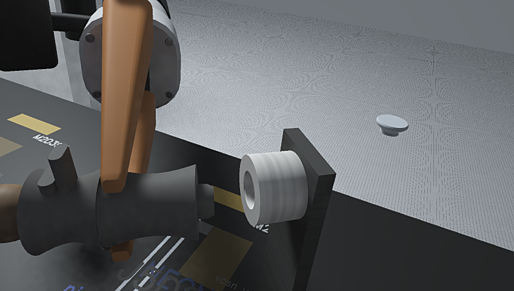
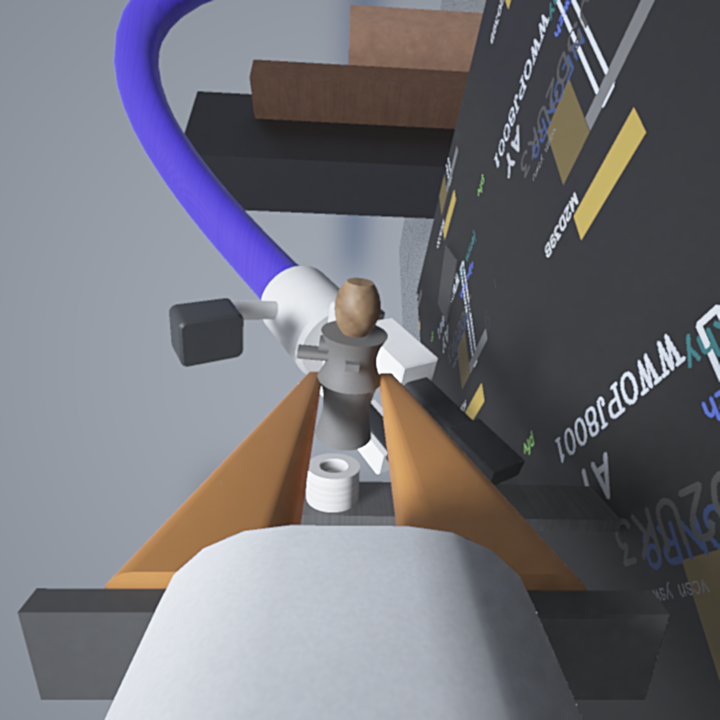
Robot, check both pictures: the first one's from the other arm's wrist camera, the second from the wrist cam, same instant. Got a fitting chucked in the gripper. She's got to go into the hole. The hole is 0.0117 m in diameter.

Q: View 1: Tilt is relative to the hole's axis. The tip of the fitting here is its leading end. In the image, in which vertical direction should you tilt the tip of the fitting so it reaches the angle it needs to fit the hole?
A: Up
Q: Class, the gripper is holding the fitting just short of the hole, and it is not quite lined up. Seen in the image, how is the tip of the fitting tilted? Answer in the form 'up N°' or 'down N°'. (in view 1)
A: down 4°
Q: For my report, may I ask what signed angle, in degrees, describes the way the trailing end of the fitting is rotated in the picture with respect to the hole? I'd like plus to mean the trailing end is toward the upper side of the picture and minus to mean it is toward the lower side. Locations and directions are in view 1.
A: +4°
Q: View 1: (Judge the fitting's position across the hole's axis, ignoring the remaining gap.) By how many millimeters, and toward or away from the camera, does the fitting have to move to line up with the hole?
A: 2.9 mm toward the camera.
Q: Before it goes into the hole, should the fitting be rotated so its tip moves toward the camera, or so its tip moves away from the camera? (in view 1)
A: It should be rotated so its tip moves away from the camera.
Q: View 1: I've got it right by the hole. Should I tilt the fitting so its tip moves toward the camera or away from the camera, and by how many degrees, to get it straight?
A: Tip away from the camera, 10°
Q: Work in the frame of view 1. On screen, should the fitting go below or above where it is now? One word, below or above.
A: above
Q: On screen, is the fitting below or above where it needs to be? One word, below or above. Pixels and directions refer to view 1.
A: below
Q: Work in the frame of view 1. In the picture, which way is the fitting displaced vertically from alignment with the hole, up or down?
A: Down
